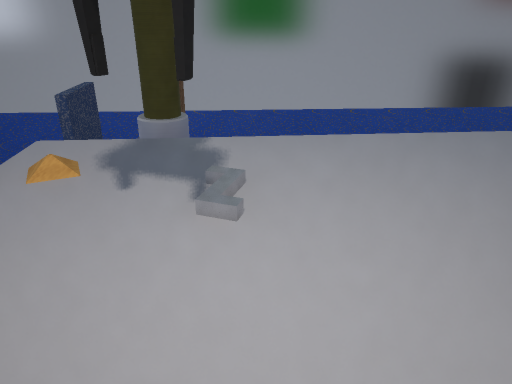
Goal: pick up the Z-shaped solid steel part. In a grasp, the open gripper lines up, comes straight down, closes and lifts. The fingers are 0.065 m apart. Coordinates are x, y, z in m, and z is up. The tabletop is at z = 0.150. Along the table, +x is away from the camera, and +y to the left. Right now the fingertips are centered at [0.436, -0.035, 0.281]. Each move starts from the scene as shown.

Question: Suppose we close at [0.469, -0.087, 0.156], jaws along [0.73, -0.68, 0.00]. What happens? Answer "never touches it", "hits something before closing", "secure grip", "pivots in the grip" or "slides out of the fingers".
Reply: secure grip

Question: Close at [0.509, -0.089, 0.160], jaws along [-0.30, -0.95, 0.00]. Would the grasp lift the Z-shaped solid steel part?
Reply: Yes

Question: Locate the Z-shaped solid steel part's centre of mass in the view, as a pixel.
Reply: [222, 190]

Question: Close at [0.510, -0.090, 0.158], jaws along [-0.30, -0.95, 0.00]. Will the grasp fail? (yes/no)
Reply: no

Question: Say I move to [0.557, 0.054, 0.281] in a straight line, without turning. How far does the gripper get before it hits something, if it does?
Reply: All the way

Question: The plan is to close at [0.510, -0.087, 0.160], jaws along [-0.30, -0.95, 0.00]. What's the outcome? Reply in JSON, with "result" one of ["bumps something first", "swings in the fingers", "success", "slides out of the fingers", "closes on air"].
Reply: {"result": "success"}
